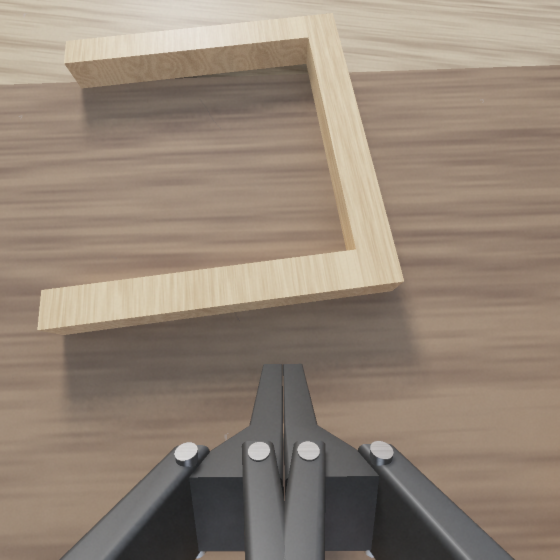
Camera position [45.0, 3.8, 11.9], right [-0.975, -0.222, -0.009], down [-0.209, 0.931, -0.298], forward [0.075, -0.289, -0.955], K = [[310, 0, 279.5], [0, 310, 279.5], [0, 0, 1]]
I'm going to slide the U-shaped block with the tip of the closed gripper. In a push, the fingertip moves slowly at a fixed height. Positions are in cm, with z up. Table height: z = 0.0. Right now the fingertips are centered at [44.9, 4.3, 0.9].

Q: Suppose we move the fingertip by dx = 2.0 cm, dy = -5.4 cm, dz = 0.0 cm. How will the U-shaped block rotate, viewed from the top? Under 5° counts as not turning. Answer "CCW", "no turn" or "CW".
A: no turn

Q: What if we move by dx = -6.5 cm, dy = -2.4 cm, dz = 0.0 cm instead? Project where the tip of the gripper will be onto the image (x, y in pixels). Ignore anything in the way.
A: [485, 363]

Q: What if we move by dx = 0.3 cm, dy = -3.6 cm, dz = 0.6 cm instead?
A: [297, 285]
